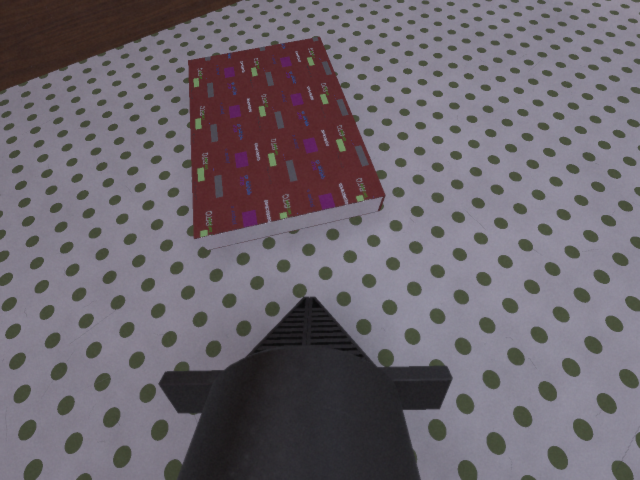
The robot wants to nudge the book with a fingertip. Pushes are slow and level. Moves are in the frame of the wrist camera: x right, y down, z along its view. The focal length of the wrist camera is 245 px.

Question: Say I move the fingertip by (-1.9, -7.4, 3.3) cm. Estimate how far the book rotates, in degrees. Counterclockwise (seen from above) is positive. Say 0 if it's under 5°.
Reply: 0
